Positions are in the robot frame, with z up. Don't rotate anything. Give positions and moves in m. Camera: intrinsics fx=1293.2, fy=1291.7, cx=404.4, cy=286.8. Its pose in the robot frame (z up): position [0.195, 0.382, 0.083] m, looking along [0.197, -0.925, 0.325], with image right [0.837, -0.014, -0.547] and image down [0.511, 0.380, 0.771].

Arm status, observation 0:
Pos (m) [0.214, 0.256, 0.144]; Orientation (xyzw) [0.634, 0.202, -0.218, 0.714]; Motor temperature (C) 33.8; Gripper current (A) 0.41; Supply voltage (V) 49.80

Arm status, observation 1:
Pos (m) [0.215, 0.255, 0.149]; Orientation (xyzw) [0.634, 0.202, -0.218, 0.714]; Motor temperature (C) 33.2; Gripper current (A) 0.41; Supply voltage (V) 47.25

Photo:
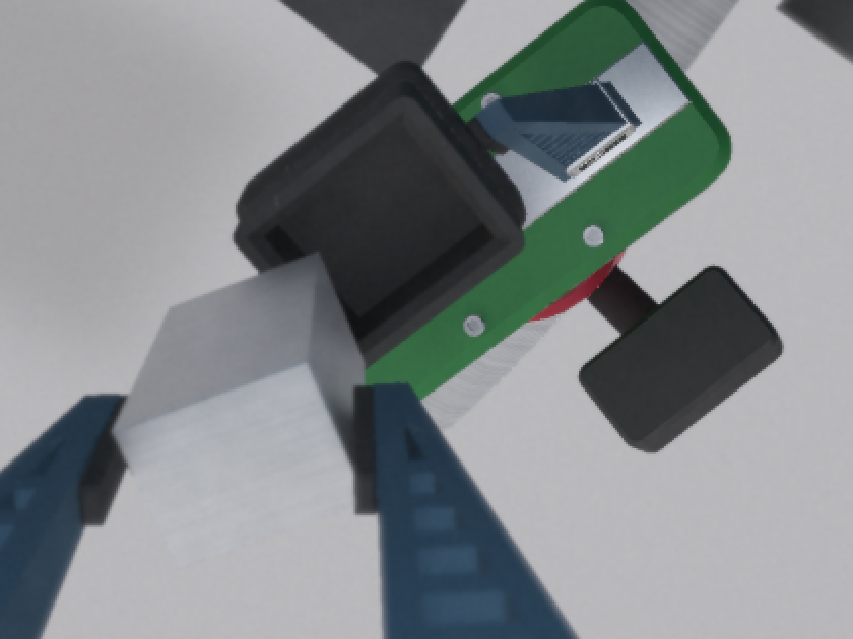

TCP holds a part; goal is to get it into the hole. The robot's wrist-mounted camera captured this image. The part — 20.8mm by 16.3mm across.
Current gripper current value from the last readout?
0.41 A
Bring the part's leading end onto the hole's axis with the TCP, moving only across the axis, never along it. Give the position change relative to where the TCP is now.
[0.006, -0.001, -0.017]
